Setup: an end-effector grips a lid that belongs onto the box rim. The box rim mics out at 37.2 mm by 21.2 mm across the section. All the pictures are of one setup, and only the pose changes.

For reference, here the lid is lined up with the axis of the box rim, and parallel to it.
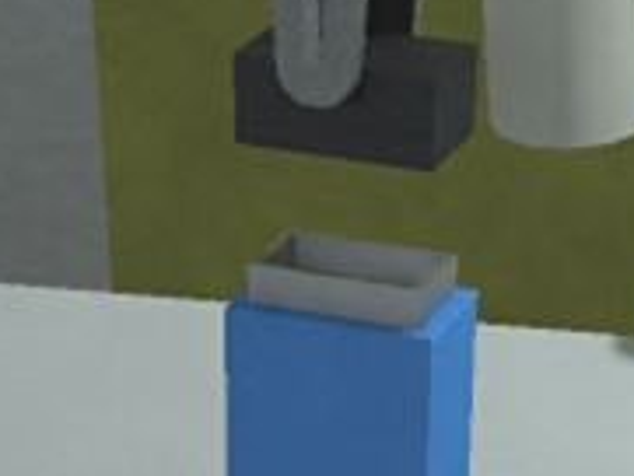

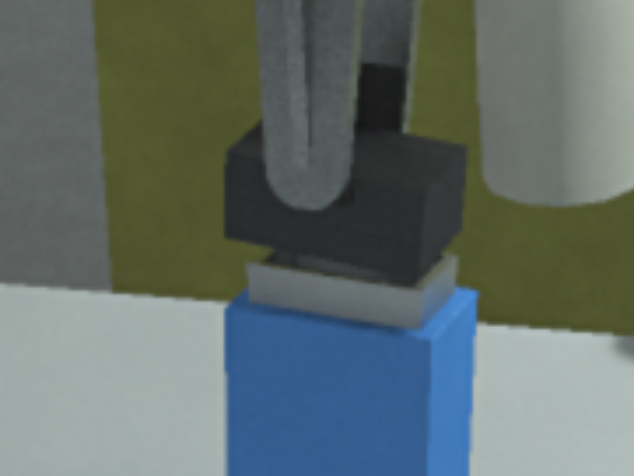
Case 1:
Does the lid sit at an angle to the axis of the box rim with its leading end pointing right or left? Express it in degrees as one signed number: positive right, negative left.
-1.9
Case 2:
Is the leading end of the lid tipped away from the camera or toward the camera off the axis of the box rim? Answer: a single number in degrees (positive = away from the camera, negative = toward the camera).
+3.8
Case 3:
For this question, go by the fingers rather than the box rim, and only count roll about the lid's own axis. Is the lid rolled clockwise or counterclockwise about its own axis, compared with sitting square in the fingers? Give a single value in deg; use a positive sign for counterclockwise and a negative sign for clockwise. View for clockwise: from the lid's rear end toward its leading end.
+0.1
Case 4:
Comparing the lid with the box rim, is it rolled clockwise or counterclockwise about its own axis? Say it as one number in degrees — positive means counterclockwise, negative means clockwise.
0.0

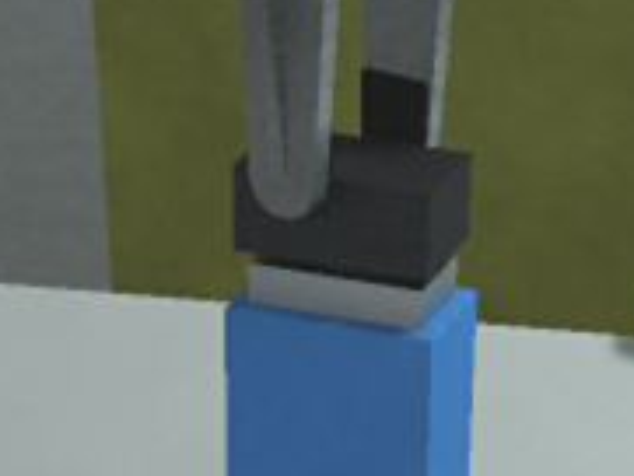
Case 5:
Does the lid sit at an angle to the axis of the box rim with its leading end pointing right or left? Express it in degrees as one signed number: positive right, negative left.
+0.2
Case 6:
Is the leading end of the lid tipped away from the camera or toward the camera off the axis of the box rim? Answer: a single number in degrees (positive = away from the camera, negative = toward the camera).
+0.4
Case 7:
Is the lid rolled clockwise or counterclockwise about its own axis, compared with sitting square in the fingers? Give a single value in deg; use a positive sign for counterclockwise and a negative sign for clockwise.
+15.7
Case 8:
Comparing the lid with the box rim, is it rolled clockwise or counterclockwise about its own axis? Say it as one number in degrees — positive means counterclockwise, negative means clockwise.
0.0

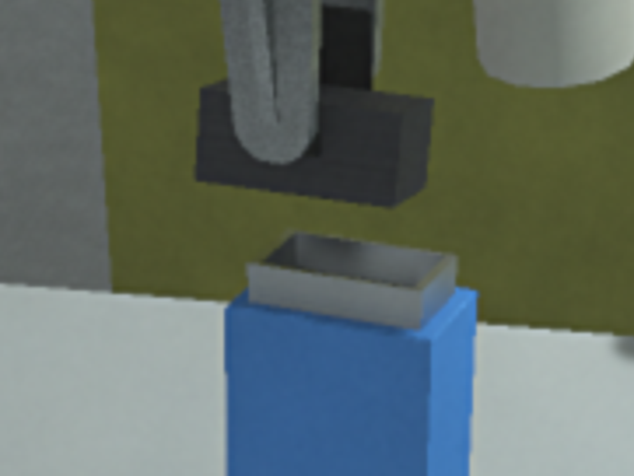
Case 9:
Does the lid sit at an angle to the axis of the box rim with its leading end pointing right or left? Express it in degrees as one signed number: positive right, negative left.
-3.8
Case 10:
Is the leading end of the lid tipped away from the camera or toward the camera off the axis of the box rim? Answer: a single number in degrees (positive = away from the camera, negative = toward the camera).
-9.5
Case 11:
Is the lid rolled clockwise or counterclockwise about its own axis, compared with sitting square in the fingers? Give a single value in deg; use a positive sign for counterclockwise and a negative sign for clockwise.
+4.8
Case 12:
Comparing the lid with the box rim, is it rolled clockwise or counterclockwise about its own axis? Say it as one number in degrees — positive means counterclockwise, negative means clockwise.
+4.8

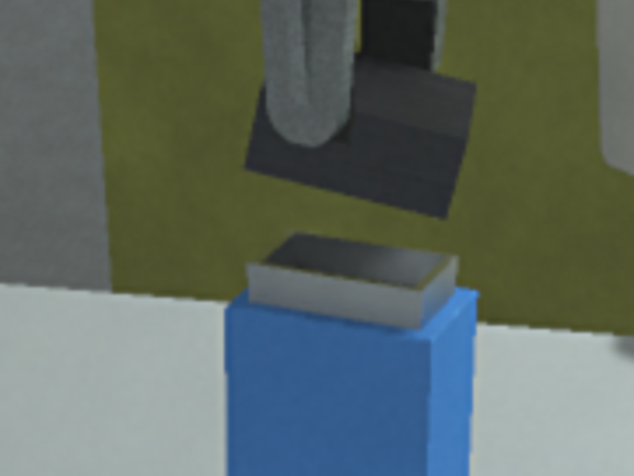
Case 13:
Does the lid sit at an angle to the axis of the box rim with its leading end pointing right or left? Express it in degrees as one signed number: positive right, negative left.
-11.3
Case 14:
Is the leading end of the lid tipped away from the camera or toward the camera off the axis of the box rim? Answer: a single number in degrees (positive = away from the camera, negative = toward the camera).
+8.8
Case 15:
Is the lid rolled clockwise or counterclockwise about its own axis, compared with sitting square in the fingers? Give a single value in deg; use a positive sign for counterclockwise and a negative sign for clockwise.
+22.4
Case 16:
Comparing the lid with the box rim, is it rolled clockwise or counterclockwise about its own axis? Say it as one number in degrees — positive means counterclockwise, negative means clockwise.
+15.7

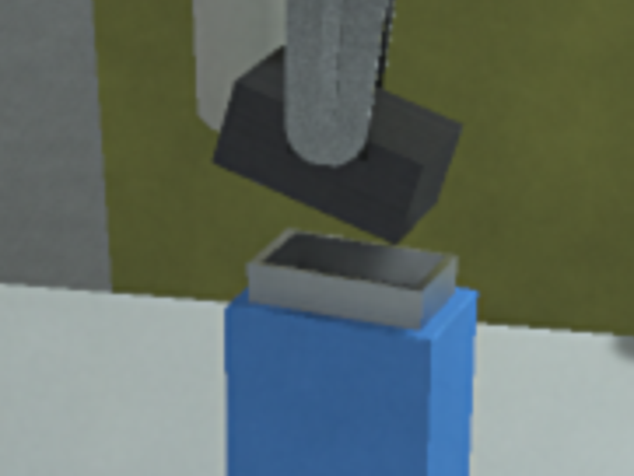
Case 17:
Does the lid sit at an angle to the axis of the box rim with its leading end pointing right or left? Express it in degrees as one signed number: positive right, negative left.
-15.2
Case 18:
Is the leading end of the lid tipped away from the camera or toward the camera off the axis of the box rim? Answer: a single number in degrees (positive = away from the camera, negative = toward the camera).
+6.5
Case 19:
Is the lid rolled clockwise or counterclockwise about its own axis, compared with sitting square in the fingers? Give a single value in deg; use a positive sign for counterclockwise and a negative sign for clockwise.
-13.9
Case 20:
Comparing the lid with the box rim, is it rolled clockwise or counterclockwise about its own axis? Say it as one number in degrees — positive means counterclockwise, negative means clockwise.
+1.0

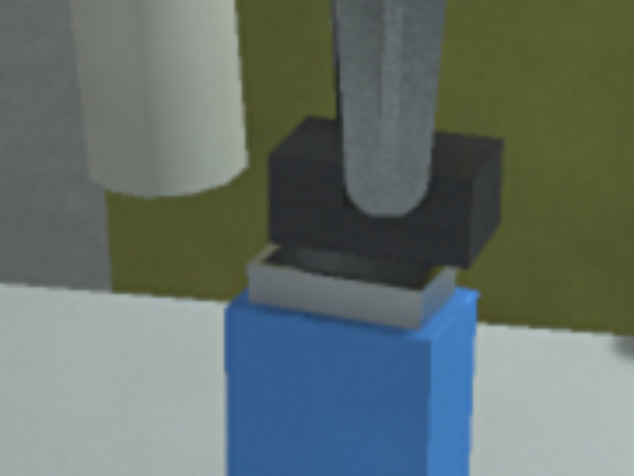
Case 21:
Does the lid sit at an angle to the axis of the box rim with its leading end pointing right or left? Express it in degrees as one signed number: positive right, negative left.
0.0
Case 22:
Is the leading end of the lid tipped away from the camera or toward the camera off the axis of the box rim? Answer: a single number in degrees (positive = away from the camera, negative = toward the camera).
0.0
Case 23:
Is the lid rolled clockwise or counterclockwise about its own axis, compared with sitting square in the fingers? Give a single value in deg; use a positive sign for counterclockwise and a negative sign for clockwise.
-19.6
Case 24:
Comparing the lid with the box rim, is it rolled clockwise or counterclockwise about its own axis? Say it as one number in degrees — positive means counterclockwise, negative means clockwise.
+4.4

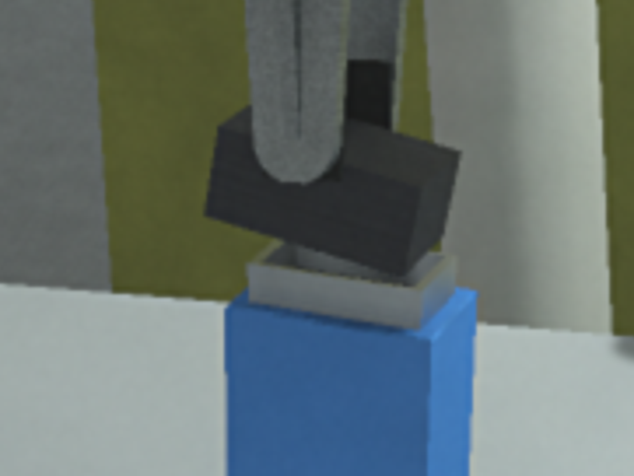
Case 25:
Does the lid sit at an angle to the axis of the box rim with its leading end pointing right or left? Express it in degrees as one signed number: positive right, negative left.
-9.3
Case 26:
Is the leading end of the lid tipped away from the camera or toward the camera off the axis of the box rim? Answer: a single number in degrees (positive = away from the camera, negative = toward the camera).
+0.6
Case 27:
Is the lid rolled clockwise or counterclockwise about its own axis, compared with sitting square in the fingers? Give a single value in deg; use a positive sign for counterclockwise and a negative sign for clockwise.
+1.8
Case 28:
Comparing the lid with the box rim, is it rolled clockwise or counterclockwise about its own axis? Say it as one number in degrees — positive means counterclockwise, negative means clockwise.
+1.7
